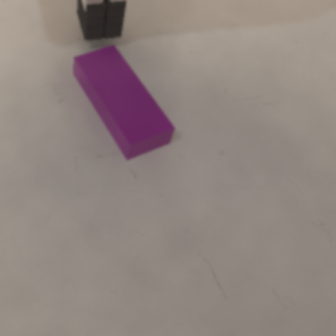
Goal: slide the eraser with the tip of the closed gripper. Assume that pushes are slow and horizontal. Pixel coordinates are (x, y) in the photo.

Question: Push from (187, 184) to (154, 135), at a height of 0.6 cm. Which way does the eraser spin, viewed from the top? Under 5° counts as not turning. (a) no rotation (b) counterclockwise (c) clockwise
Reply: a
